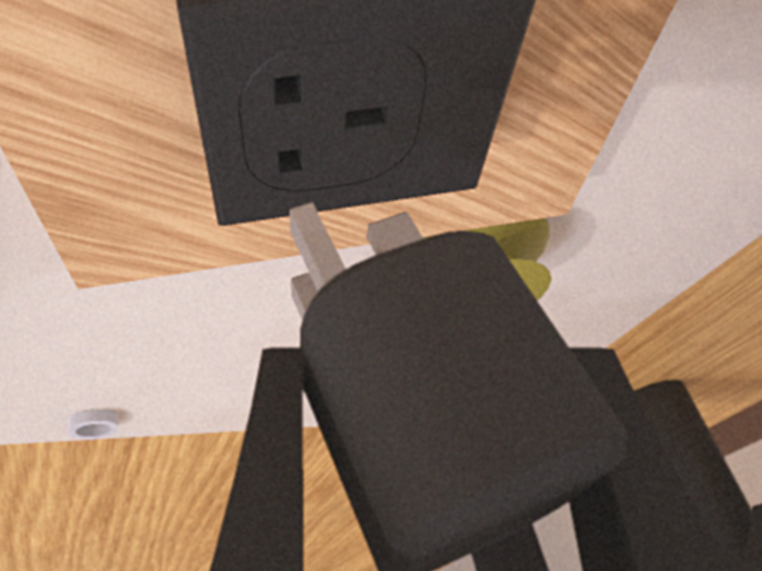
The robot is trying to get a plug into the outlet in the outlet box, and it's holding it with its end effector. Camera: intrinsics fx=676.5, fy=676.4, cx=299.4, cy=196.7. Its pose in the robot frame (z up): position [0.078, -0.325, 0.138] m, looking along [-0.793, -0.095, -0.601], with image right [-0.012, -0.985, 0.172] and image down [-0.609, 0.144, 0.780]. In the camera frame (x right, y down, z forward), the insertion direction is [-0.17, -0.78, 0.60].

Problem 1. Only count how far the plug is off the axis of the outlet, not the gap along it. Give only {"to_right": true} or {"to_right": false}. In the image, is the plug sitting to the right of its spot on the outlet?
{"to_right": false}

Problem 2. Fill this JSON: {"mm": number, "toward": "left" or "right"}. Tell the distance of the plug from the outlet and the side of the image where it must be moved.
{"mm": 3, "toward": "right"}

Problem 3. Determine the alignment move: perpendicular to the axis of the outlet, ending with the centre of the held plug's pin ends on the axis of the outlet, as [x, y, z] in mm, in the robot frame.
[-4.7, -4.0, 0.0]

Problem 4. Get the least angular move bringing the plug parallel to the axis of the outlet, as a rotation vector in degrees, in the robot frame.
[-12, 1, 0]

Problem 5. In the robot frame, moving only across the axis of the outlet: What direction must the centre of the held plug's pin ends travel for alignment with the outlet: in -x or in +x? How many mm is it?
-x, 5 mm

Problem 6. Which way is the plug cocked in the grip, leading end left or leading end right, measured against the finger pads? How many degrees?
Left, 22°

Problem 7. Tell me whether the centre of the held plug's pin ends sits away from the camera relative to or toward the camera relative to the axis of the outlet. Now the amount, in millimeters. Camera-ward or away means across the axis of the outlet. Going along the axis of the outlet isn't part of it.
Toward, 5 mm

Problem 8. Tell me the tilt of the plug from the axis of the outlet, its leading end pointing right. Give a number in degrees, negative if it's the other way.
-11

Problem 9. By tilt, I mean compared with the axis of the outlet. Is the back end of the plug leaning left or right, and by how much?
Right, 11°

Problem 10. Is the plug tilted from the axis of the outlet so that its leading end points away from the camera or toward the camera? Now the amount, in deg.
Toward, 3°

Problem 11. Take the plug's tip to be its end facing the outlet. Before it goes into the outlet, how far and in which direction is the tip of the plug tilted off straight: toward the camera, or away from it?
3° toward the camera

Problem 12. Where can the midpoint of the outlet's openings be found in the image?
(333, 123)

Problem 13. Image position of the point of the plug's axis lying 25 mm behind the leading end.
(411, 354)

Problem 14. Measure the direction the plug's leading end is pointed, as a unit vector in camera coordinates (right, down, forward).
[-0.37, -0.74, 0.56]

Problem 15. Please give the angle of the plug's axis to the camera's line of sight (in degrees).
61°

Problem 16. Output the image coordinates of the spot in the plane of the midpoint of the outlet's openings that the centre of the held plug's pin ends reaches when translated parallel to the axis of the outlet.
(315, 110)

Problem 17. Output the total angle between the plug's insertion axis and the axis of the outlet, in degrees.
12°
